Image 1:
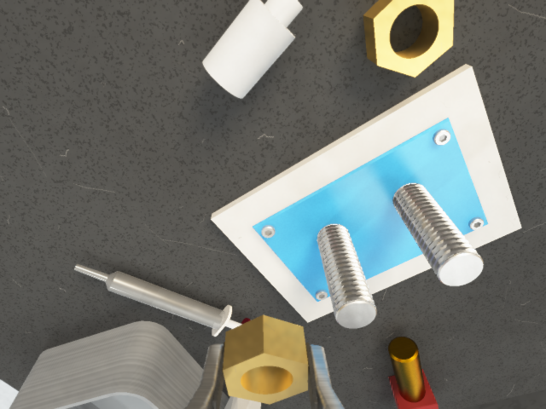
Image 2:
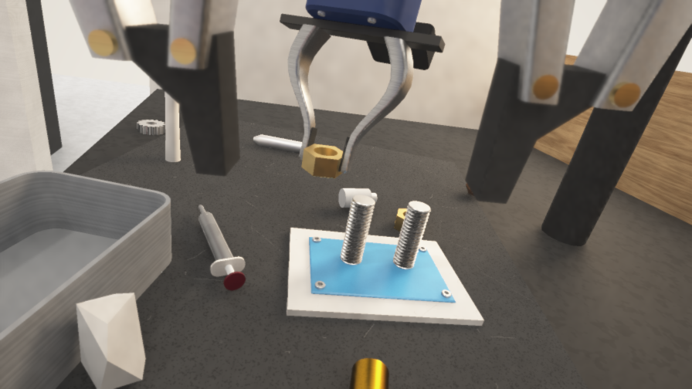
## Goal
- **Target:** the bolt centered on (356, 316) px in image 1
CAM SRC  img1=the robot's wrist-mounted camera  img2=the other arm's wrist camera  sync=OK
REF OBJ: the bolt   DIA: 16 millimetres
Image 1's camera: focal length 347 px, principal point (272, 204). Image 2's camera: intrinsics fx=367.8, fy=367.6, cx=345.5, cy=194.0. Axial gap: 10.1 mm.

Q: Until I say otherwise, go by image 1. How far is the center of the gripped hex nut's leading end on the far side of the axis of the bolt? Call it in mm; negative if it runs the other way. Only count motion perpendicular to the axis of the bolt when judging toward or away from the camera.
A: -6.2
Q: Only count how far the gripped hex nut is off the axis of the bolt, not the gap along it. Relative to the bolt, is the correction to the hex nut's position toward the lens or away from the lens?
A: Away from the lens
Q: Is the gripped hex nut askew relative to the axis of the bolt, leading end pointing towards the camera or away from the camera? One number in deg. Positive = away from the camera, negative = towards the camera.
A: -1
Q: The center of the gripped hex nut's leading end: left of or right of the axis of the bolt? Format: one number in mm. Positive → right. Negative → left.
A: -33.4
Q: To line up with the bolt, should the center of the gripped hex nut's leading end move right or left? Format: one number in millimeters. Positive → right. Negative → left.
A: 33.4
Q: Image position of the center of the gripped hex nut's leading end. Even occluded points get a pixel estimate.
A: (265, 341)
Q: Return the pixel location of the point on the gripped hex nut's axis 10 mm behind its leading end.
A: (266, 369)
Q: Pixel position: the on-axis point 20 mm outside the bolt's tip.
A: (371, 366)
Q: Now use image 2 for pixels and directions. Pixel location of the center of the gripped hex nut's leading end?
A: (322, 169)
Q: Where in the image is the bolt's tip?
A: (363, 199)
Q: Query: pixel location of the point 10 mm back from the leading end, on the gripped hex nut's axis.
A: (324, 156)
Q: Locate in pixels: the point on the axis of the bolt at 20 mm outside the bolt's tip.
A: (369, 172)
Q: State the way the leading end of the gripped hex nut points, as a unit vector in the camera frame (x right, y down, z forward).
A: [-0.17, 0.89, 0.43]
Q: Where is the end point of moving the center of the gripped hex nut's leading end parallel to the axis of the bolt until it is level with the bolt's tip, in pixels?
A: (320, 183)
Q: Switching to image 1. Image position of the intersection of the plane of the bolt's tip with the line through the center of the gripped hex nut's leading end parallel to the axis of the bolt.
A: (265, 317)
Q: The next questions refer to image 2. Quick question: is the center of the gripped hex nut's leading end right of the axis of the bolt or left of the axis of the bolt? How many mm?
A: left, 31.1 mm
